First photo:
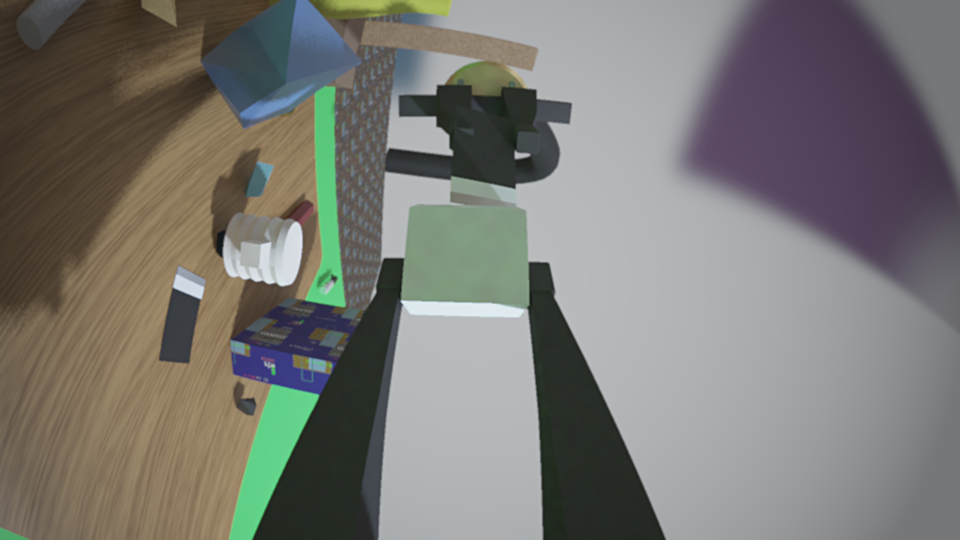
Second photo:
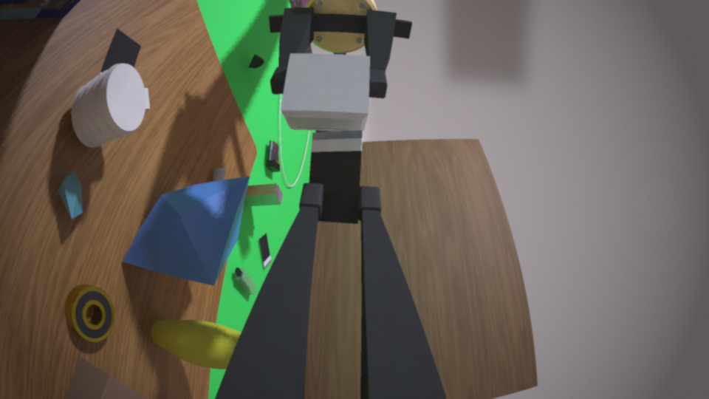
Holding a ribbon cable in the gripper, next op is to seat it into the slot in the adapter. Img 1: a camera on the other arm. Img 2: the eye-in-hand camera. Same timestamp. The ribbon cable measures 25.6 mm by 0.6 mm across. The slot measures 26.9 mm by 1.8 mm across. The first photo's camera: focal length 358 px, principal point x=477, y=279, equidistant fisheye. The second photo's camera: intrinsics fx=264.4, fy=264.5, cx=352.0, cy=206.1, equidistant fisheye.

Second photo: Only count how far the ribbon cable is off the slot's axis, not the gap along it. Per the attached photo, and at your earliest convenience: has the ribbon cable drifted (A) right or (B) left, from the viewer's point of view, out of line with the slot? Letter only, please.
A
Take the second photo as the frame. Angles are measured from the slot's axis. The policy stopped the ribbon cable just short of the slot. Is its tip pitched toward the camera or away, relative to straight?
Its tip is pitched toward the camera.
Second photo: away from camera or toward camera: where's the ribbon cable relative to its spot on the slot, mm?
toward camera, 3.1 mm
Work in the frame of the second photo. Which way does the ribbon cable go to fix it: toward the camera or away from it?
Away from the camera, 3.1 mm.
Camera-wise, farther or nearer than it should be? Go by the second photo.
Nearer
